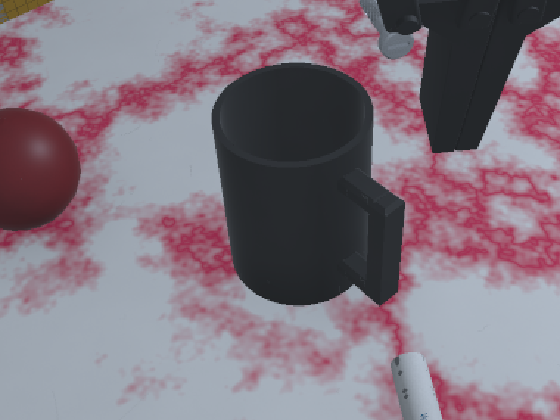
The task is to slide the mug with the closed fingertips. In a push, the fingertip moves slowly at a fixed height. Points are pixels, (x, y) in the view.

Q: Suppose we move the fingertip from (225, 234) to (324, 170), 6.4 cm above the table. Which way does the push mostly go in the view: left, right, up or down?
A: right

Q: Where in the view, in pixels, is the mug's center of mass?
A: (305, 202)

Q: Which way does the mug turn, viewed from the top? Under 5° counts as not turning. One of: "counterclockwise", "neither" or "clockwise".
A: counterclockwise
